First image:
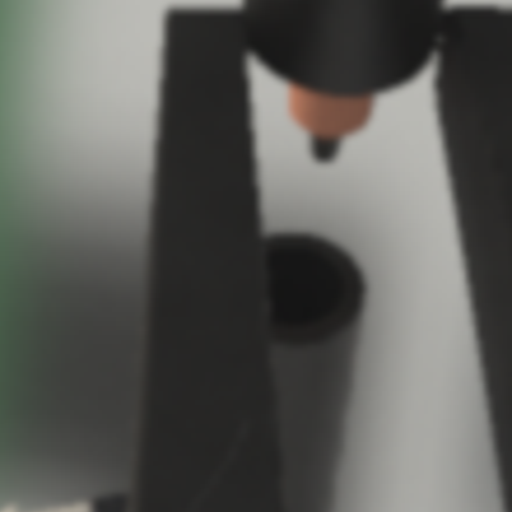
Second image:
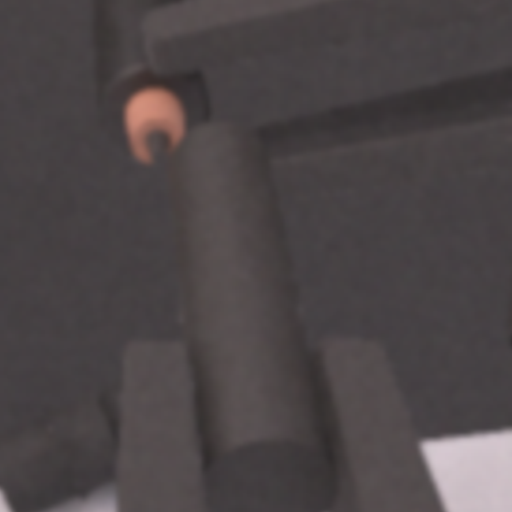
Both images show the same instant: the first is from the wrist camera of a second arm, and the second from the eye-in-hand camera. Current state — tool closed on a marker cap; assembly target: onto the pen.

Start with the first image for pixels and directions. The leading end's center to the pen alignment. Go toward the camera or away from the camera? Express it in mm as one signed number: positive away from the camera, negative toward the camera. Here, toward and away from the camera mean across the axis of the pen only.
7.3
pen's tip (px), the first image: x=324, y=153
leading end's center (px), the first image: x=294, y=285
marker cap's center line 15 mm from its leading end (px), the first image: x=284, y=386
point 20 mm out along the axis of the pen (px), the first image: x=304, y=305
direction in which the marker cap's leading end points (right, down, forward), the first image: [-0.01, -0.74, -0.67]
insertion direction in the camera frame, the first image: [0.02, -0.76, -0.65]
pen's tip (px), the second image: x=160, y=159
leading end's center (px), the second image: x=218, y=165
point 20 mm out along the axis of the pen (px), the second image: x=171, y=238
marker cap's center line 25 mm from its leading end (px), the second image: x=236, y=279
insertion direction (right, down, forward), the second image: [-0.03, -0.58, 0.82]
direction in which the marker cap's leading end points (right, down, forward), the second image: [-0.01, -0.60, 0.80]
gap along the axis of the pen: 8.6 mm
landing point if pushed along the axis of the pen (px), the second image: x=211, y=134
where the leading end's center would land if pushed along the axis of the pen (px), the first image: x=302, y=216
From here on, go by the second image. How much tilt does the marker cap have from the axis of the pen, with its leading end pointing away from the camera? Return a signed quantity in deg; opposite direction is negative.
-1.5
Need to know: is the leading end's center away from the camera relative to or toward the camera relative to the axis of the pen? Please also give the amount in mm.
toward, 2.4 mm
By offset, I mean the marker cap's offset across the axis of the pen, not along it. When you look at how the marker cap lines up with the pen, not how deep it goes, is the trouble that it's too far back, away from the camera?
No
